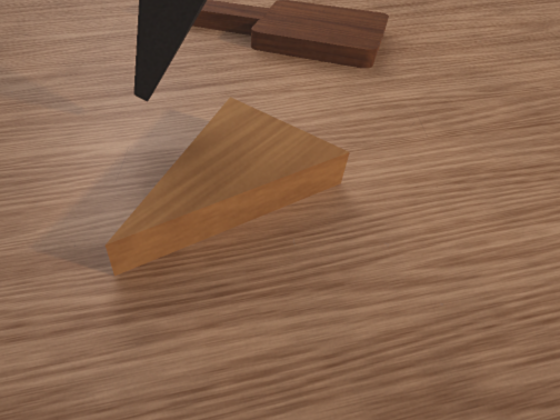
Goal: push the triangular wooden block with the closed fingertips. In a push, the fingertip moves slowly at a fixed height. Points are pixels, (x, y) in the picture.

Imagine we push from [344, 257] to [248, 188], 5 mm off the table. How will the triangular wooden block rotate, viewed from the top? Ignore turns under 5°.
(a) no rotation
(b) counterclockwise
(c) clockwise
a
